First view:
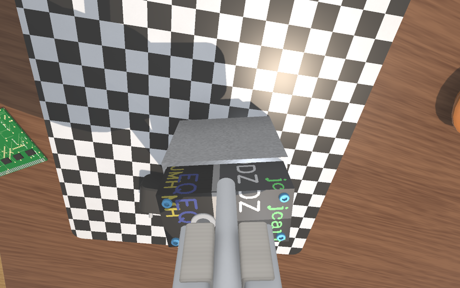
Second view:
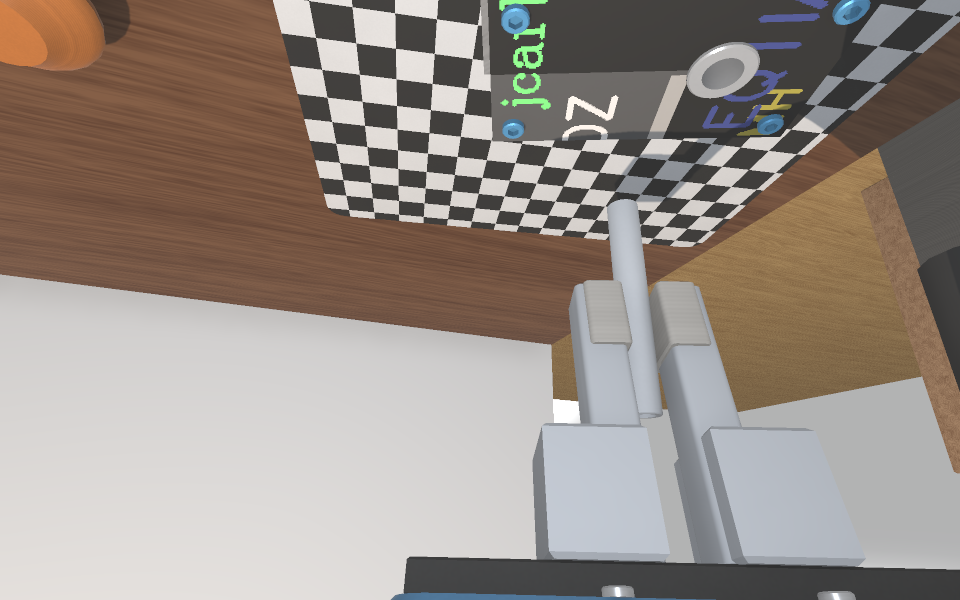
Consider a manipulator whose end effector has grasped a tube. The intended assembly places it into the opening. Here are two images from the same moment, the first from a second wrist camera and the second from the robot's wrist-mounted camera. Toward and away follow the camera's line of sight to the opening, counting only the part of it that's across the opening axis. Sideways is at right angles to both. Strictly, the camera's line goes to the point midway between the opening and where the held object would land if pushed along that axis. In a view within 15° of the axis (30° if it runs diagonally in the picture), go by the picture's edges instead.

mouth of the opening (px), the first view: (203, 223)
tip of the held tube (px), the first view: (226, 185)
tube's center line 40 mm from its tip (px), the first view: (227, 264)
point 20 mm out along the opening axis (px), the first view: (200, 254)
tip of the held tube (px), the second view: (622, 207)
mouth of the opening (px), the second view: (722, 74)
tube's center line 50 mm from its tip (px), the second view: (640, 380)
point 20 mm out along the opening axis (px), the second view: (739, 146)
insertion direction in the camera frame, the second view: [0.02, -0.92, 0.38]
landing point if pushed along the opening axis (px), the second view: (618, 175)
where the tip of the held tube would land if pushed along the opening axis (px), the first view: (225, 171)
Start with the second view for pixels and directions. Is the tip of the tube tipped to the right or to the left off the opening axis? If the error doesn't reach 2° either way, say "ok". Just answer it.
ok
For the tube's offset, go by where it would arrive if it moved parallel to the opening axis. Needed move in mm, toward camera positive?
28.2 mm
